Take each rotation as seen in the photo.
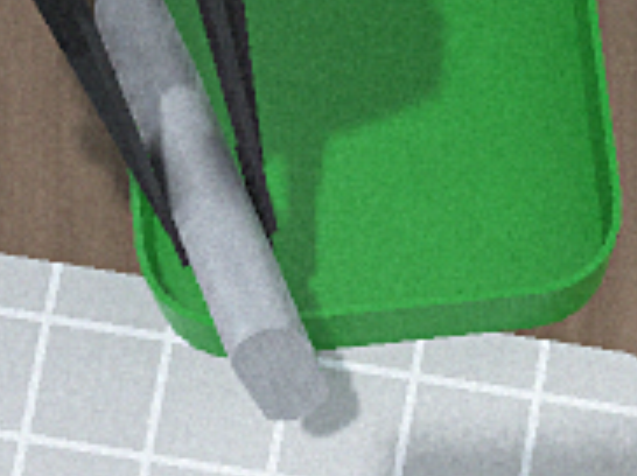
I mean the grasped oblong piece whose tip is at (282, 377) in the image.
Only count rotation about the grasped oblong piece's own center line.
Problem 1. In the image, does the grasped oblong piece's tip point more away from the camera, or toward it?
Toward

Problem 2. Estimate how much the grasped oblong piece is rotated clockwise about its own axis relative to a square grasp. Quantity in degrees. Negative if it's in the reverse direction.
-8
